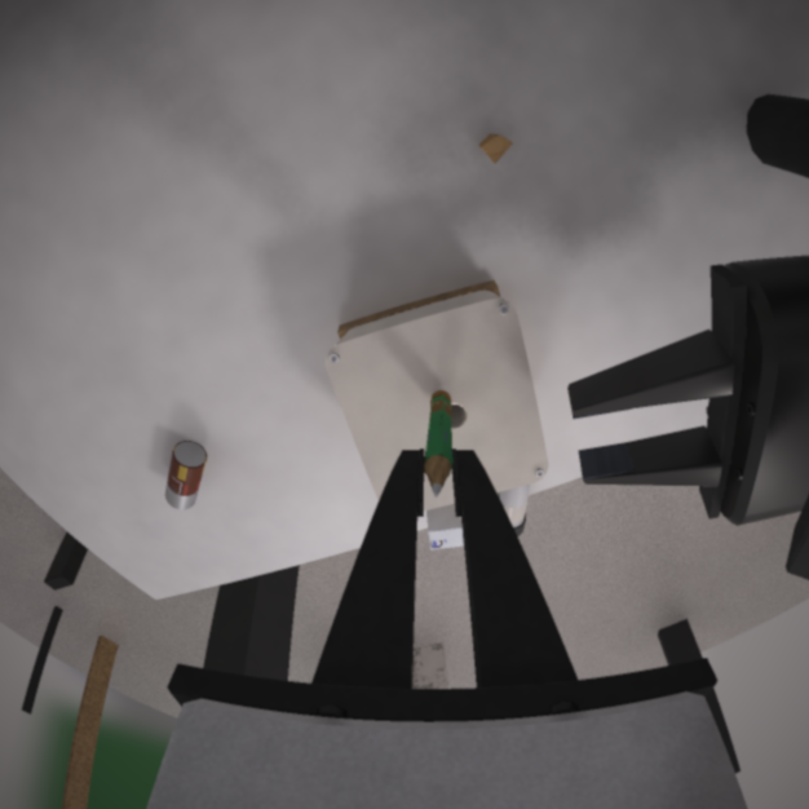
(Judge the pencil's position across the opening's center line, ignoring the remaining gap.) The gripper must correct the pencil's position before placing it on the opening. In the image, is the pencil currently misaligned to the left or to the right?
To the left

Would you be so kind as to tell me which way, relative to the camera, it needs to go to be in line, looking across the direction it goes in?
Away from the camera

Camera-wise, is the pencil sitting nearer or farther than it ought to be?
nearer

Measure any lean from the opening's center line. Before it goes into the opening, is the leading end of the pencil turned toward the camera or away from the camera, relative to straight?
away

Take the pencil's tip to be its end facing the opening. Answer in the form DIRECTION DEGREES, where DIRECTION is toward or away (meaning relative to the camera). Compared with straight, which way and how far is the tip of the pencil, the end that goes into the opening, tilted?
away 3

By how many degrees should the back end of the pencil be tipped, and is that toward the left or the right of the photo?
2°, toward the right.

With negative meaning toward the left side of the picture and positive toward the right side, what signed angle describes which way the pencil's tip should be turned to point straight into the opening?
-2°

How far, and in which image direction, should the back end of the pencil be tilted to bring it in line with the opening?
2° to the right
